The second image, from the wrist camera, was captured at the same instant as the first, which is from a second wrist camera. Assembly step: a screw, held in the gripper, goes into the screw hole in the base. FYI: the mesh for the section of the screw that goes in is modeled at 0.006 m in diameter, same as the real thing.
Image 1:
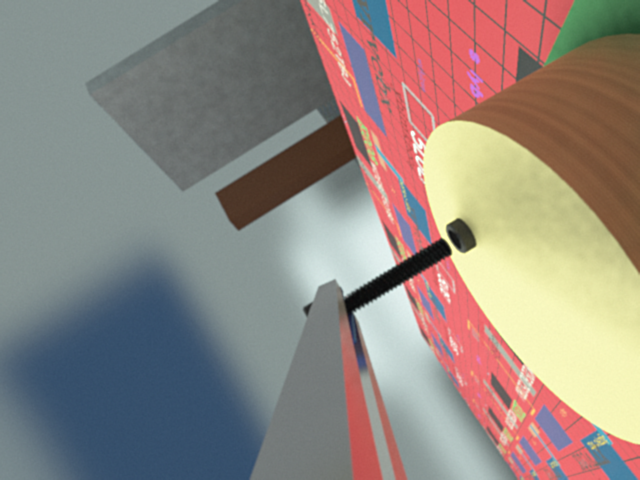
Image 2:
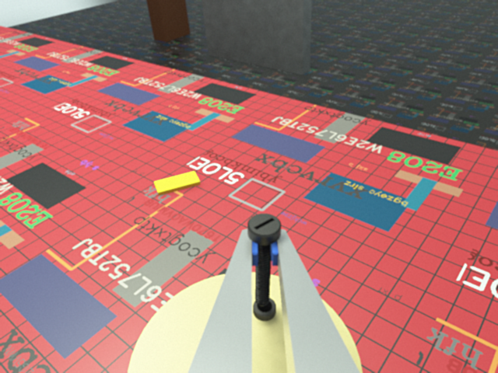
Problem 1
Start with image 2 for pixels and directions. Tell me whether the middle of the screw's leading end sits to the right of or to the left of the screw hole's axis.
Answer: Left
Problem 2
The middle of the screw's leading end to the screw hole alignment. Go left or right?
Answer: Right
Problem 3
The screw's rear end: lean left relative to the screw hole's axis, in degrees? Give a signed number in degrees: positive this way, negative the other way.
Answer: 0
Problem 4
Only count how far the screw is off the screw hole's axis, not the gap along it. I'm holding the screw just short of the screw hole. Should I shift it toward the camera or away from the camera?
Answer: I should shift it toward the camera.
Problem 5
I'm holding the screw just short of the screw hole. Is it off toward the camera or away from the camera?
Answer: It's off away from the camera.
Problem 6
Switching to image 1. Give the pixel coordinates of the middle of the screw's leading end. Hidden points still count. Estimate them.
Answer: [446, 246]
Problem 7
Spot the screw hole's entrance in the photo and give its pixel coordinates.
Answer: [454, 239]
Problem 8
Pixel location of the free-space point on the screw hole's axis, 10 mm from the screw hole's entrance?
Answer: [423, 257]
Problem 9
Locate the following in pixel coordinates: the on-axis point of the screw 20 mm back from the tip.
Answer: [385, 283]
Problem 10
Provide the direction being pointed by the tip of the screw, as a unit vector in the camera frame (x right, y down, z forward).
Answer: [0.86, -0.50, 0.10]
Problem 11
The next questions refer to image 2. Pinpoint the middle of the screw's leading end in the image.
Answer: [262, 300]
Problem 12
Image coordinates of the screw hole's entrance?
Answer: [264, 305]
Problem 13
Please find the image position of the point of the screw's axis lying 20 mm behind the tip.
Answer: [263, 268]
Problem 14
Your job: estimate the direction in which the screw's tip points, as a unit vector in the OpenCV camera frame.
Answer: [0.00, 0.76, 0.64]
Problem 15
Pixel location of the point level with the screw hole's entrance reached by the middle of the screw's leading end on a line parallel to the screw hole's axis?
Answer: [262, 303]
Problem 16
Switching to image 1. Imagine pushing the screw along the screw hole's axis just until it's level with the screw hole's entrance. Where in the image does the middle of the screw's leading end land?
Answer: [454, 241]
